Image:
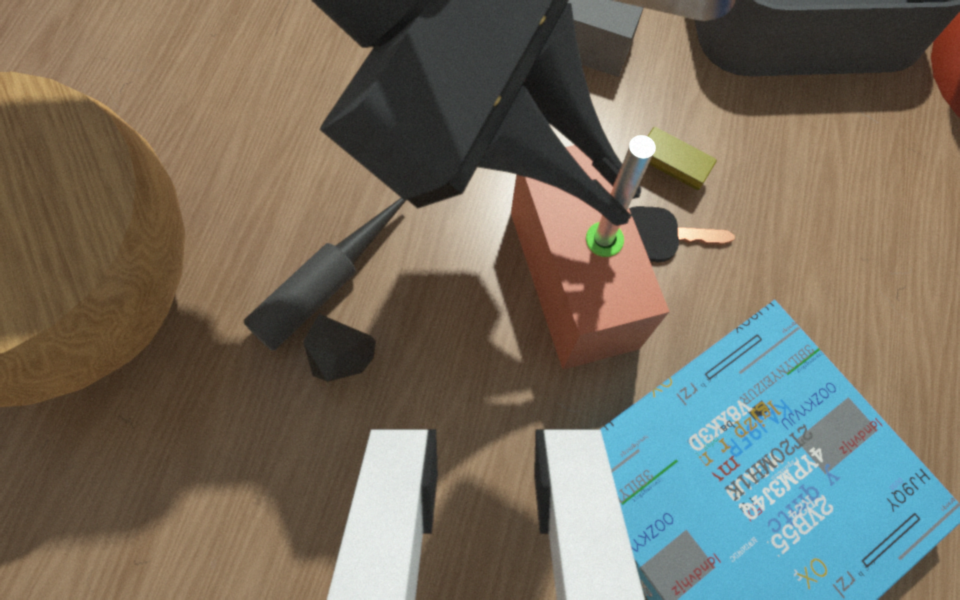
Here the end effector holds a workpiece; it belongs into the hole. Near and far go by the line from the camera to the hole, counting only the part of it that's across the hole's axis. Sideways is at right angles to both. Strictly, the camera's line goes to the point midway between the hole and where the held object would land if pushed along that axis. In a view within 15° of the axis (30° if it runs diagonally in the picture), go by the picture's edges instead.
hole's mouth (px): (605, 238)
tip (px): (604, 237)
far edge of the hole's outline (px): (609, 228)
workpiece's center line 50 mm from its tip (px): (632, 169)
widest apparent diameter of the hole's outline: 23 px
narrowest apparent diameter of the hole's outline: 20 px
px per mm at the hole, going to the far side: 2.3
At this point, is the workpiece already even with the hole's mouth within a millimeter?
yes
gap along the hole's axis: 0.2 mm
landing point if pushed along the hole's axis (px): (604, 237)
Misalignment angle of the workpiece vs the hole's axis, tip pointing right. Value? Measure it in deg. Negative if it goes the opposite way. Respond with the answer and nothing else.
0
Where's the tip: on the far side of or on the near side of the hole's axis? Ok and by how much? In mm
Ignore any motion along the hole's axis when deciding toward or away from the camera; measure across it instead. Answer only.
far side, 0.2 mm
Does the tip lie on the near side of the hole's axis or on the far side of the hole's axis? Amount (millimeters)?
far side, 0.2 mm
